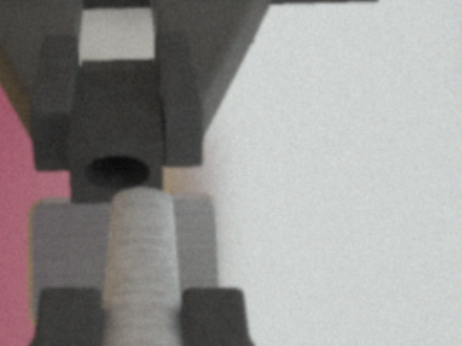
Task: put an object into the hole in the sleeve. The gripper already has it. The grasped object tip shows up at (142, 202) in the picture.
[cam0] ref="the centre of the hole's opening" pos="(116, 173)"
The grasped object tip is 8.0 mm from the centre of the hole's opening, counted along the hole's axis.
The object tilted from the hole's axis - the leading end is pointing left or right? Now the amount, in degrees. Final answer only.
right, 1 degree
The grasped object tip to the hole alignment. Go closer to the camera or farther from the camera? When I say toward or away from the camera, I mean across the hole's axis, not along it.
closer
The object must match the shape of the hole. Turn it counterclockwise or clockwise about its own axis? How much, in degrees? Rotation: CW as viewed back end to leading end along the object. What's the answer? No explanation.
counterclockwise, 1 degree
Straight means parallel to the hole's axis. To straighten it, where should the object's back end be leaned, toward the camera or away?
It should be leaned away from the camera.
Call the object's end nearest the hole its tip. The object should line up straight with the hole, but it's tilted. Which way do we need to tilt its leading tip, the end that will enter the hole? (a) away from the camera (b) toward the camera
b
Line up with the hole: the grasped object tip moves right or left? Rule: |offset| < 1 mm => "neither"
left
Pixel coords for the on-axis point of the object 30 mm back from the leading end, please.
(141, 327)
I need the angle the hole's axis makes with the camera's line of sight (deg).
27 degrees
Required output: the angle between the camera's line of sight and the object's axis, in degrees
27 degrees
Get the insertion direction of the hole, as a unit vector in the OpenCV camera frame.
[-0.02, -0.36, 0.93]
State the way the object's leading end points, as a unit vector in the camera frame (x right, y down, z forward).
[0.00, -0.32, 0.95]
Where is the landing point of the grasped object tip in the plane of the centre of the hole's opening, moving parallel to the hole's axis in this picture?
(141, 177)
